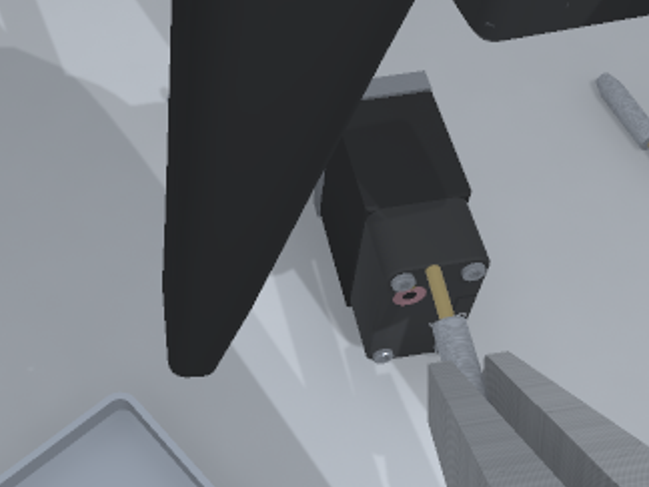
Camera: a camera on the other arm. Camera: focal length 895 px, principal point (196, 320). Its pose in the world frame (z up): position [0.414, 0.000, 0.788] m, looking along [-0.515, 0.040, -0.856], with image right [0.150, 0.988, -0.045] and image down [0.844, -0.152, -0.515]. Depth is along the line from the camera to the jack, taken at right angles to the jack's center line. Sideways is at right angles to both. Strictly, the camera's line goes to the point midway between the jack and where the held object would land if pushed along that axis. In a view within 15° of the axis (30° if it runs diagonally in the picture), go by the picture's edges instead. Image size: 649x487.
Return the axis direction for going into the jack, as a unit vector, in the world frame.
[-1.00, 0.00, 0.00]

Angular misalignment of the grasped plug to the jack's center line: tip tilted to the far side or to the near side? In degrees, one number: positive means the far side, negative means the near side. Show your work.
Tip at (432, 267)
30 mm back along its center line: (460, 364)
If it were straight, that would be at (465, 362)
The difference has a component of 0.8 px to the far side
At about 1.61 px/mm, that's 0.8 / 1.61 = 0.5 mm
Its tail end leans asin(0.5 / 30) = 1° that way, so its tip points to the near side
=> -1

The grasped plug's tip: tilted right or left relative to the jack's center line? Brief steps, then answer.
Tip at (432, 267)
30 mm back along its center line: (460, 364)
If it were straight, that would be at (465, 362)
The difference has a component of 5.3 px left
At about 4.02 px/mm, that's 5.3 / 4.02 = 1.3 mm
Its tail end leans asin(1.3 / 30) = 2° that way, so its tip points right
=> right

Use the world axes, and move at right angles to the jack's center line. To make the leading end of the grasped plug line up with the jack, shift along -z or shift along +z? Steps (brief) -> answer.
Move right ≈ -8.6 mm, along [0.00, 0.94, 0.33]
Move to the far side ≈ 26.1 mm, along [0.00, 0.33, -0.94]
z: -8.6 × 0.33 + 26.1 × -0.94 = -27.4 mm
=> -z

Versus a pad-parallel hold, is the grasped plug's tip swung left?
no

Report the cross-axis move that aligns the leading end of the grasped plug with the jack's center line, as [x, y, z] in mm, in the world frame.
[0.0, 0.4, -27.5]

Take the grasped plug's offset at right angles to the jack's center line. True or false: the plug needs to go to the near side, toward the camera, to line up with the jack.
False

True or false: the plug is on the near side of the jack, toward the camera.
True

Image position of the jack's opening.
(409, 295)

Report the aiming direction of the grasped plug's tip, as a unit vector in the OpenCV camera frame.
[-0.12, -0.86, 0.49]

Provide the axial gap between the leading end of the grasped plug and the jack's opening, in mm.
8.4

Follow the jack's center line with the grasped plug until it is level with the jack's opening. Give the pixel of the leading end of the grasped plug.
(423, 243)
